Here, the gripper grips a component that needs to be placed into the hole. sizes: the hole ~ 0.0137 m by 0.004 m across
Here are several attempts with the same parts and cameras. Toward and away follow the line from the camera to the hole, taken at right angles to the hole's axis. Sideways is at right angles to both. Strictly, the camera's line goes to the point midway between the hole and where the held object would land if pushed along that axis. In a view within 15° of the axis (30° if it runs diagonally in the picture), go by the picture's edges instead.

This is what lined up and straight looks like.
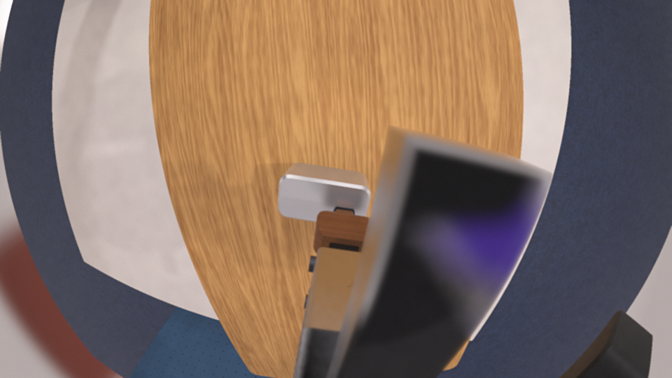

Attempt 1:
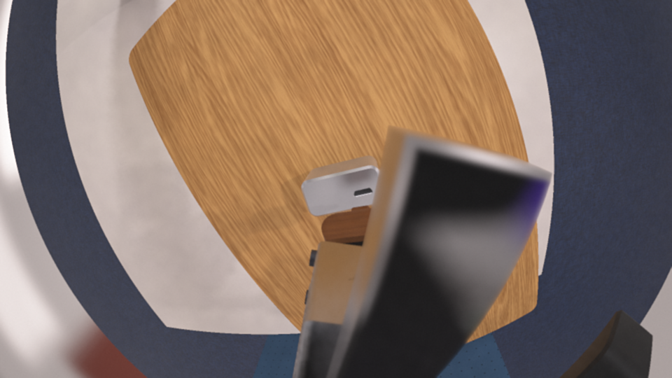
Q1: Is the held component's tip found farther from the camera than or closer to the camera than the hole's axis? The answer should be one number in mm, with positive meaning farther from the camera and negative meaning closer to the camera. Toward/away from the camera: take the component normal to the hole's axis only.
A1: 1

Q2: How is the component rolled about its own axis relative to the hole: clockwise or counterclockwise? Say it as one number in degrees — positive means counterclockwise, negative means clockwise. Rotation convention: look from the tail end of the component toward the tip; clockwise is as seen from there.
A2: -1

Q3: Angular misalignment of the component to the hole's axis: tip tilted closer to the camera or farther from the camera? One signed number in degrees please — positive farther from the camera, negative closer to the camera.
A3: -1
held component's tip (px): (360, 208)

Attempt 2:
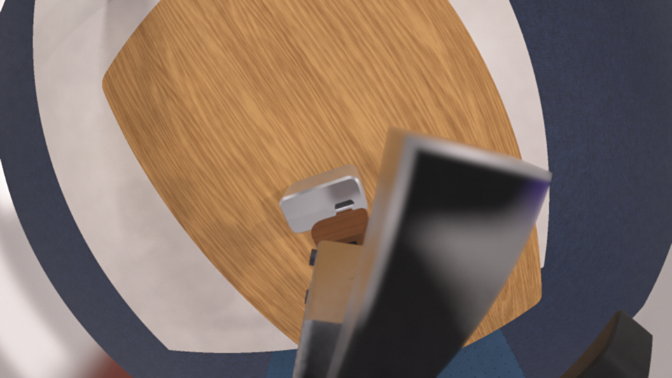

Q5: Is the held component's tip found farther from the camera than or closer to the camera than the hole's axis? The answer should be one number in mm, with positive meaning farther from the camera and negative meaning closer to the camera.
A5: 0

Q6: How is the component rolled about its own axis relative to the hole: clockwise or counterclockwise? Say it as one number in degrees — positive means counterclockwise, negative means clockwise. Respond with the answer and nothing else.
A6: 0

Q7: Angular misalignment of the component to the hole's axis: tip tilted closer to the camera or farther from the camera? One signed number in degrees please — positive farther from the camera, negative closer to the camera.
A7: 0
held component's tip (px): (344, 211)

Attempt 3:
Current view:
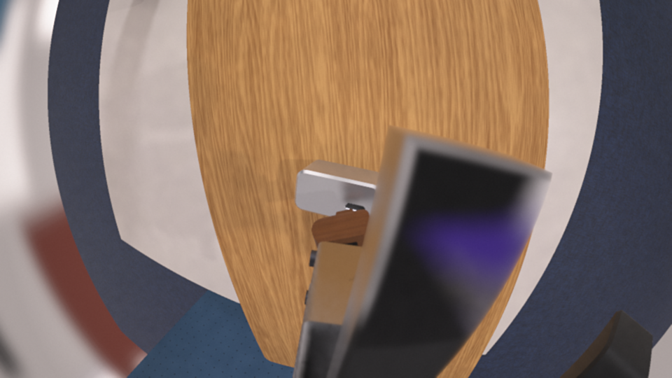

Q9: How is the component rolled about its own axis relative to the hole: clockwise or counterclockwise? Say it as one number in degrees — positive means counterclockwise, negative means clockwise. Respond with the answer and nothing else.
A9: 23

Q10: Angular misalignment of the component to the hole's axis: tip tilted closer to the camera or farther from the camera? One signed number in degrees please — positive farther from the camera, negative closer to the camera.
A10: 4
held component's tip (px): (344, 211)

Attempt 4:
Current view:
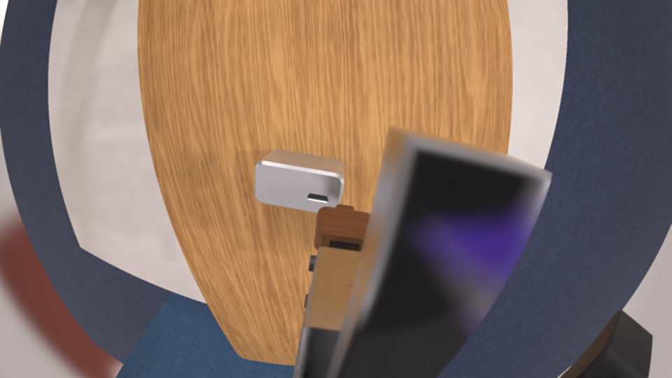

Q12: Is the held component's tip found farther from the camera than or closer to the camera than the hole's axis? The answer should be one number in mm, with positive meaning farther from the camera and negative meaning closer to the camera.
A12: 1

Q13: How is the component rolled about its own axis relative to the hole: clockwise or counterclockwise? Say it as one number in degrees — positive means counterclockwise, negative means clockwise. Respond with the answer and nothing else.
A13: 1

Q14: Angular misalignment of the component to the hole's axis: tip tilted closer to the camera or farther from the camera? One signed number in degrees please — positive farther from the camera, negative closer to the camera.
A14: 0
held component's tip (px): (345, 206)

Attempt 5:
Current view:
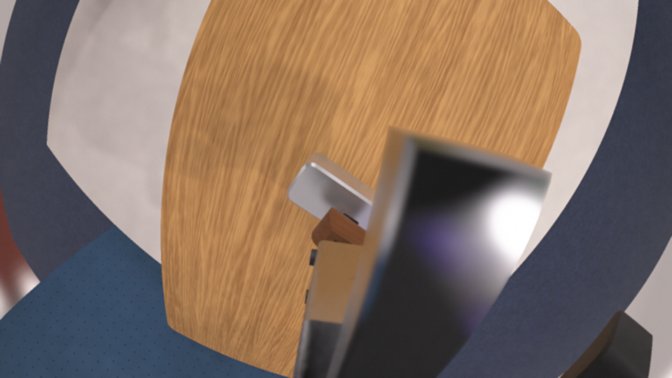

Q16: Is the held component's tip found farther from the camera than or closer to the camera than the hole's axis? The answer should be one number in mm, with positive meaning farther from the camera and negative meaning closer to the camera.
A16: -2

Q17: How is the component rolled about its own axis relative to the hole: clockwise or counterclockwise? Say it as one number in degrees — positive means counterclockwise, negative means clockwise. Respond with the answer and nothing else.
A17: -1

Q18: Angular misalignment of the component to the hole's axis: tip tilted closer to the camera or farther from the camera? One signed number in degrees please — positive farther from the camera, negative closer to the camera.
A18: 3
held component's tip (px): (344, 217)

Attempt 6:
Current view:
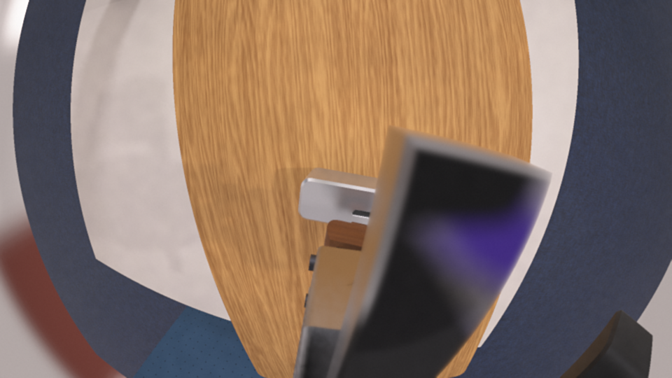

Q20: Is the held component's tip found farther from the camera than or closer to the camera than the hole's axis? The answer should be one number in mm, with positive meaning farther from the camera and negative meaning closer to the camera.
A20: 4

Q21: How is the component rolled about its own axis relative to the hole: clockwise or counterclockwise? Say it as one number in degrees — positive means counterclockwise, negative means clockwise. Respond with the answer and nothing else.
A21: 0

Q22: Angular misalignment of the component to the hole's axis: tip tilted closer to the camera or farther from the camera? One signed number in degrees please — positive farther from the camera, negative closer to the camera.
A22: 6
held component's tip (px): (359, 224)

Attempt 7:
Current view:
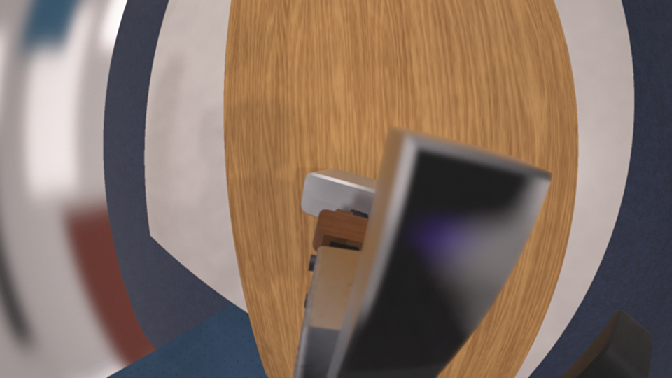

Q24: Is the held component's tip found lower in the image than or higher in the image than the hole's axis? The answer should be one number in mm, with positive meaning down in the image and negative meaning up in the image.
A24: -1

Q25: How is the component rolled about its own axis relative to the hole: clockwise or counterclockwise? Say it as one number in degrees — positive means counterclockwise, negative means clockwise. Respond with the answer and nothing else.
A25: -5

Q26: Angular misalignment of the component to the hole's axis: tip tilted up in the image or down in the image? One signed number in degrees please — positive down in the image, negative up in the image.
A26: -10
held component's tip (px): (344, 211)
